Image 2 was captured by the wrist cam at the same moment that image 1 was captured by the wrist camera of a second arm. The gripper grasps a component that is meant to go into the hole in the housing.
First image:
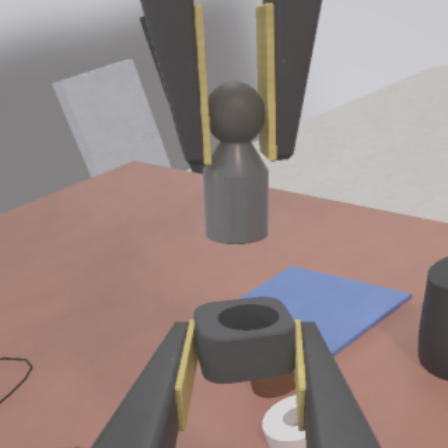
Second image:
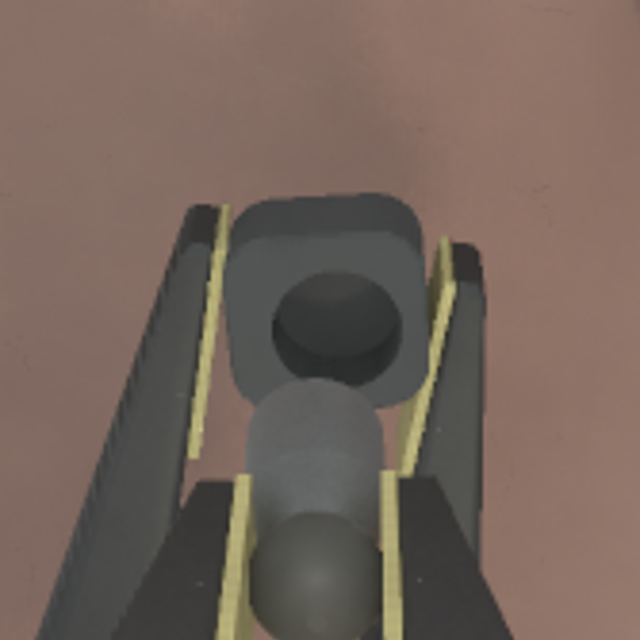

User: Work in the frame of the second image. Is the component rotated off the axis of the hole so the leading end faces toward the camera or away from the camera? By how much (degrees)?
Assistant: Away, 0.2 deg
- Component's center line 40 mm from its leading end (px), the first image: (234, 99)
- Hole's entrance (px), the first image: (248, 316)
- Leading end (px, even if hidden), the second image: (315, 437)
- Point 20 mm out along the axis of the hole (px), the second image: (335, 391)
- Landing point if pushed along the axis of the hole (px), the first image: (240, 320)
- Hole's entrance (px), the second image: (337, 331)
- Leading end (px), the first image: (237, 235)
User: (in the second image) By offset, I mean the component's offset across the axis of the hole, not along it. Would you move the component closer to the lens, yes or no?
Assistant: Yes
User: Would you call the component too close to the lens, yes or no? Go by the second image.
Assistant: No
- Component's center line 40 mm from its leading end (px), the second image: (316, 599)
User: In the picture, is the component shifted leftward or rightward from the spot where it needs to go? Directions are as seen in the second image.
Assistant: It's shifted leftward.
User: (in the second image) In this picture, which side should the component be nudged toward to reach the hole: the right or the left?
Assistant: It should be nudged toward the right.
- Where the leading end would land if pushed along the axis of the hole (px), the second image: (319, 345)
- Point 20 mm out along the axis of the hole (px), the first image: (246, 260)
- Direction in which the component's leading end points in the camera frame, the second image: [-0.02, -0.51, 0.86]
